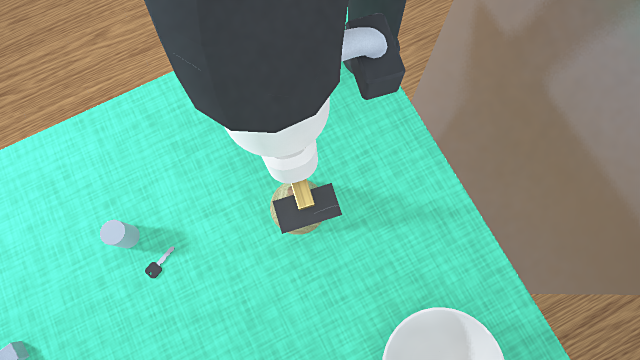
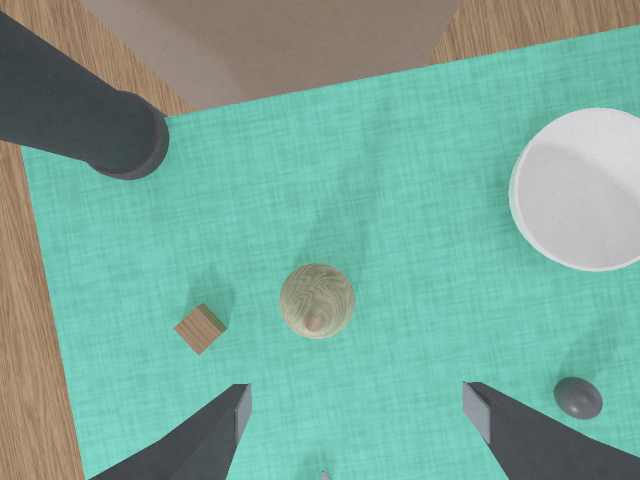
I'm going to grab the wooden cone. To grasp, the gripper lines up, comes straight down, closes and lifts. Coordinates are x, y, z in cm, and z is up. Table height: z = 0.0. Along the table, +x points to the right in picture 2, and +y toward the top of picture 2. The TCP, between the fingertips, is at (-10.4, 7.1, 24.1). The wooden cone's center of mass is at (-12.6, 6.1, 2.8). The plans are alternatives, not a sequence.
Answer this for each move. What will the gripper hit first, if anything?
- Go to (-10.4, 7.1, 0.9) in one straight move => The wooden cone
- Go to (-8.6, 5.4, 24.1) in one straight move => Nothing
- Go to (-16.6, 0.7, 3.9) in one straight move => Nothing
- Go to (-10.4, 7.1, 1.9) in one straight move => The wooden cone
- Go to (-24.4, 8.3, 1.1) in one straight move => Nothing
